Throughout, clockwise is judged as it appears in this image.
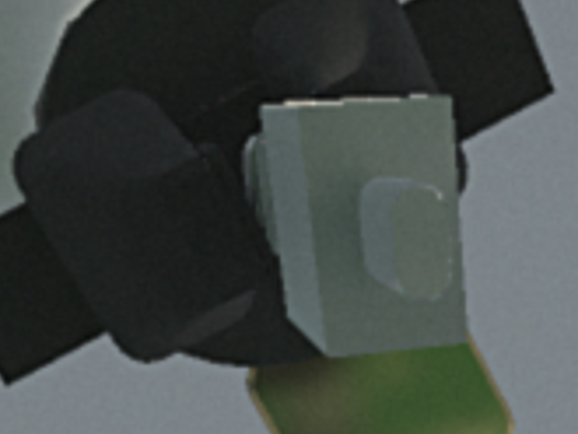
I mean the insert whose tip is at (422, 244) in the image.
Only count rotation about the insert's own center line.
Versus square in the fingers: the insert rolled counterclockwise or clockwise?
Clockwise
